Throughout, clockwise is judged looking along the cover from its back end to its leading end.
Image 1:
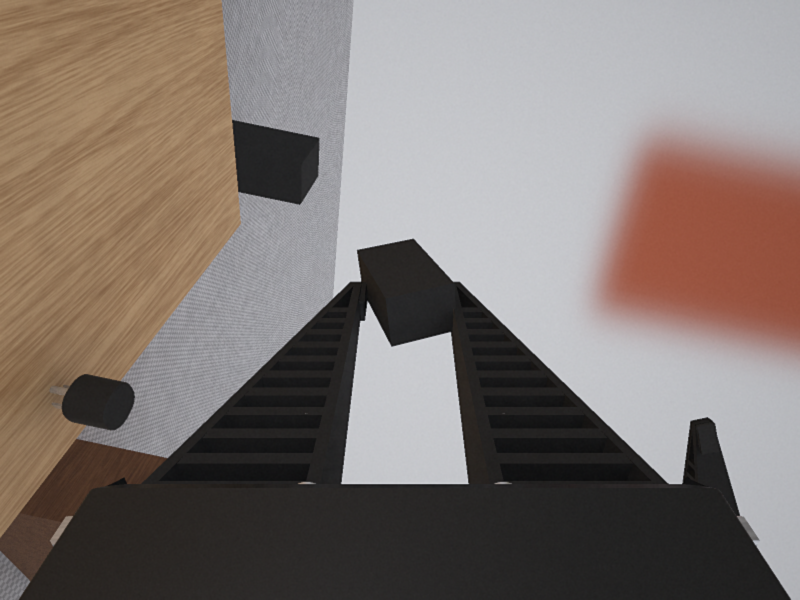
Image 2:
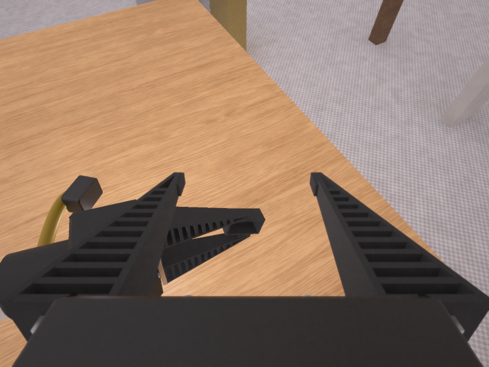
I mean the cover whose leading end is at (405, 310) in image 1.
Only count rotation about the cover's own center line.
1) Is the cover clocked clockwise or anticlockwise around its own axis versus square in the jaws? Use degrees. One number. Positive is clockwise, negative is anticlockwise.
-17
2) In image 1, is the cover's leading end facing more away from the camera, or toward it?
Away
